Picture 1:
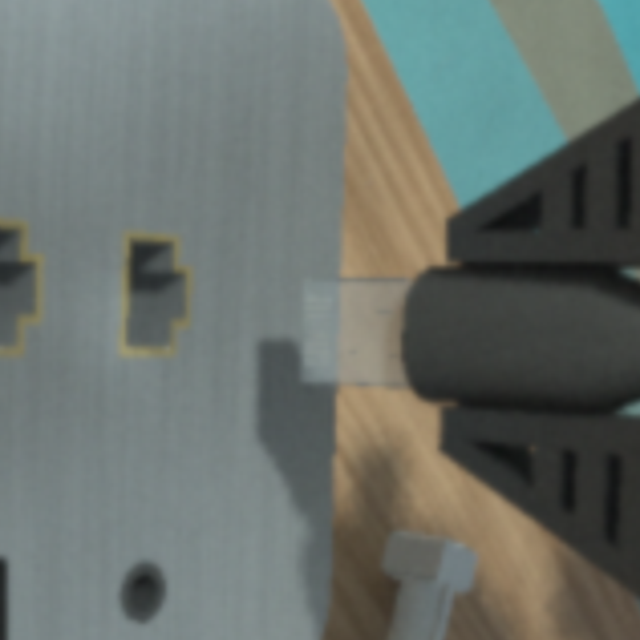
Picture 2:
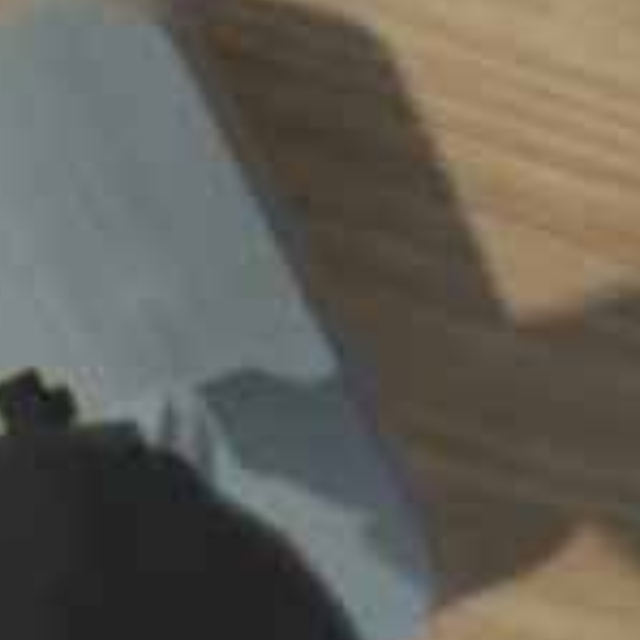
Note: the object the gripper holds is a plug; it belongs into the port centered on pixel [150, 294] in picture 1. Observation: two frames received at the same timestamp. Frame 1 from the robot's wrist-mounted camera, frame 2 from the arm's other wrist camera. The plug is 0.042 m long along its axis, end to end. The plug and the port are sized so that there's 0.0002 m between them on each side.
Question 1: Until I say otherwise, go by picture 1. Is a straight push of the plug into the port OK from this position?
Not yet. Shift the plug 4 mm up in the image and 15 mm towards the camera. Then guide it straight in.
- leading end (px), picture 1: (320, 330)
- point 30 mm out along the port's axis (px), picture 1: (370, 297)
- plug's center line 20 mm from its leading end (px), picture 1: (470, 335)
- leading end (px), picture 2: (159, 439)
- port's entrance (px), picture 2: (33, 419)
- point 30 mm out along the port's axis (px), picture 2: (2, 554)
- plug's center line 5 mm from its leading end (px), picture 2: (158, 461)
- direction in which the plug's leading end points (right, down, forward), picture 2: [0.02, -0.36, 0.93]
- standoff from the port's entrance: 12 mm
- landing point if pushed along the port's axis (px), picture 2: (161, 391)
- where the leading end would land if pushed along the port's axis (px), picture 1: (240, 327)
